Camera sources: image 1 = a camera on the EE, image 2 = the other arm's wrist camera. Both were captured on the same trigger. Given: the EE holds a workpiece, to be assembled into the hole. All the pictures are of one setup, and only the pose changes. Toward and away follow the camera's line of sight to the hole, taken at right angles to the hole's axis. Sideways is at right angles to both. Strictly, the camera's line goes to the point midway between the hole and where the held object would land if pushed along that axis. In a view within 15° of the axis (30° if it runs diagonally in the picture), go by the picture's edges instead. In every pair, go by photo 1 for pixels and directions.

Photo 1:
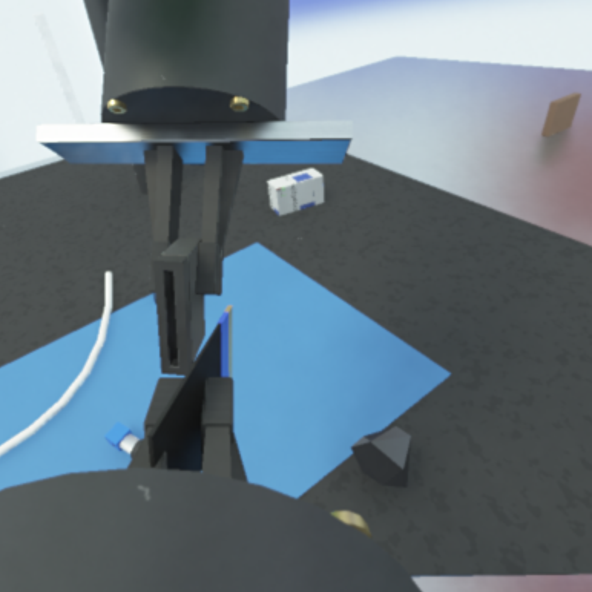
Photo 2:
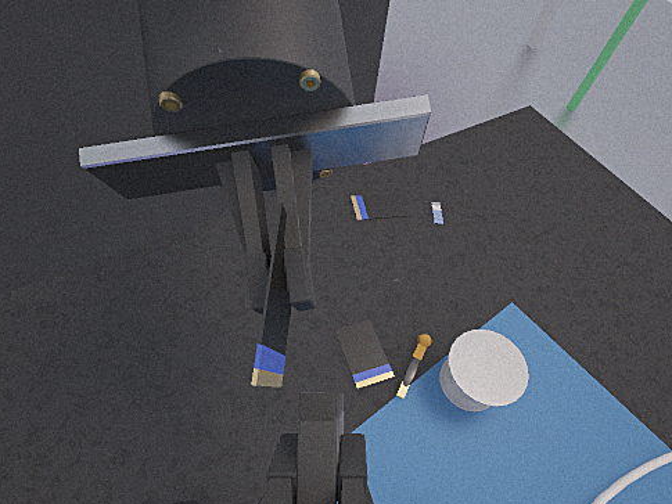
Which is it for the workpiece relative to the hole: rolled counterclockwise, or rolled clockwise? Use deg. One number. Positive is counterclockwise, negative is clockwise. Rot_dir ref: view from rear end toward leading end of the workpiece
0.0

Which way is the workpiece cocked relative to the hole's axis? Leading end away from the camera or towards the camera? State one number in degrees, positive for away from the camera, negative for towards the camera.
-2.3

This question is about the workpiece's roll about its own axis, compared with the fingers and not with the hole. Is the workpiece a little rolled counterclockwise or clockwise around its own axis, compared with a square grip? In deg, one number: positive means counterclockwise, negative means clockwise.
+0.4

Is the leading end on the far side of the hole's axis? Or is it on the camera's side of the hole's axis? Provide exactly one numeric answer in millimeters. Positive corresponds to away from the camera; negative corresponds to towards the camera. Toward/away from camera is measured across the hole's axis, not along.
0.0

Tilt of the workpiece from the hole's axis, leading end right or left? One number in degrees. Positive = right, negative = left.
+5.2

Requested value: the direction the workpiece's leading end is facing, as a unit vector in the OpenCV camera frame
[0.23, -0.32, 0.92]

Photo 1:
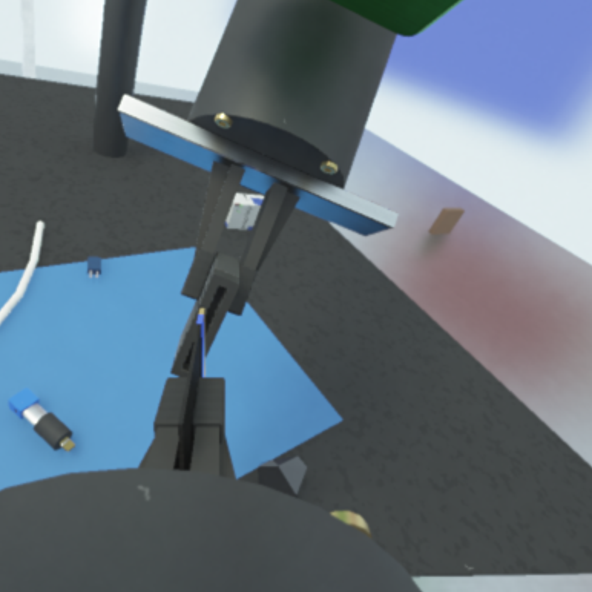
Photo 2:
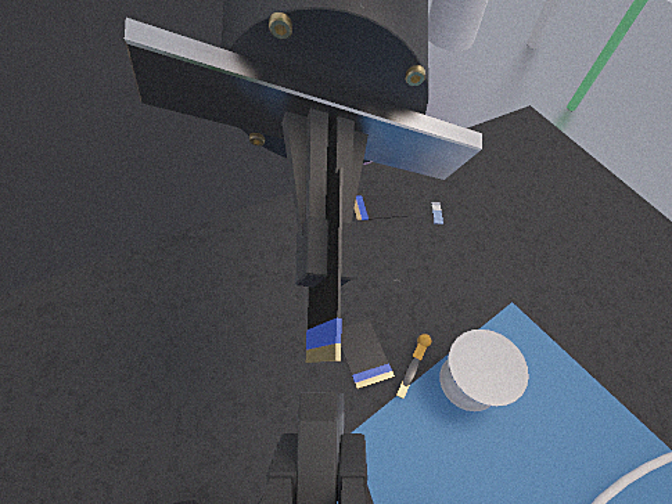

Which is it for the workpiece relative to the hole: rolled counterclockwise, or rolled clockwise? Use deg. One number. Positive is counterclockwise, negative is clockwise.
+23.0

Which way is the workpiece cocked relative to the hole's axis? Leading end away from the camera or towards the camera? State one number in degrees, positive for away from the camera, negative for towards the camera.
+3.2

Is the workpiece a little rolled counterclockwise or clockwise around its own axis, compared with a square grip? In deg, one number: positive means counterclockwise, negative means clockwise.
0.0

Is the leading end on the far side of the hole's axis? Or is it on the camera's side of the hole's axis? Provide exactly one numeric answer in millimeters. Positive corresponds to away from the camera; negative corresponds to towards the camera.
+3.4

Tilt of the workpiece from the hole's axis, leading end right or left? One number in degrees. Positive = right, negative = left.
-0.5

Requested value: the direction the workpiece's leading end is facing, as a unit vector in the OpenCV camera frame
[-0.02, -0.26, 0.97]

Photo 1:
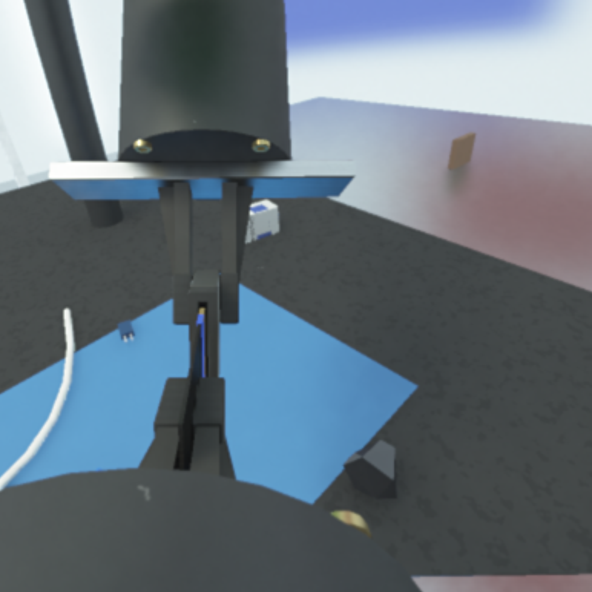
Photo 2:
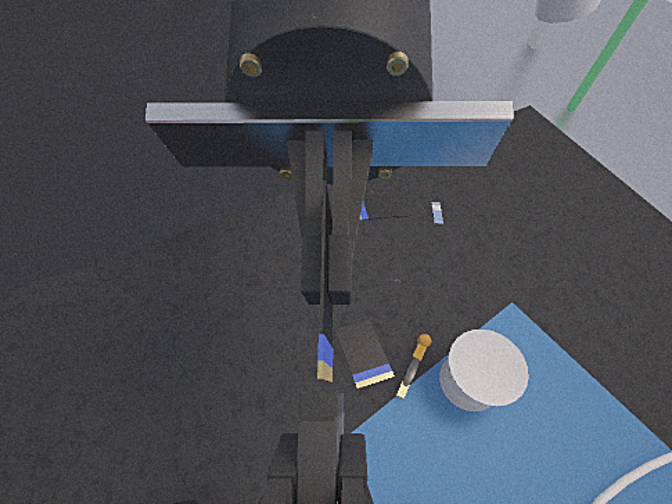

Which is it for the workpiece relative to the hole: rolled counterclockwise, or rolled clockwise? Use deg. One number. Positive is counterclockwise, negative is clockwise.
0.0

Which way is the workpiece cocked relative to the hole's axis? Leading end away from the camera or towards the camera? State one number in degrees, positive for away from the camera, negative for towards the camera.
0.0

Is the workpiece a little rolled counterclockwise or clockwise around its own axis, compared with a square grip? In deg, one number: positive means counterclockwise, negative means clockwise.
0.0

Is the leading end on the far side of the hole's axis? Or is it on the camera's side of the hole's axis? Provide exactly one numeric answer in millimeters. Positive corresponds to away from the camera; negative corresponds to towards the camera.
0.0

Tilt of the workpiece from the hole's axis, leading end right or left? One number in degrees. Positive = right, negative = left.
0.0

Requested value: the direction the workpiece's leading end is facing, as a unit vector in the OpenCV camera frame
[-0.02, -0.26, 0.97]
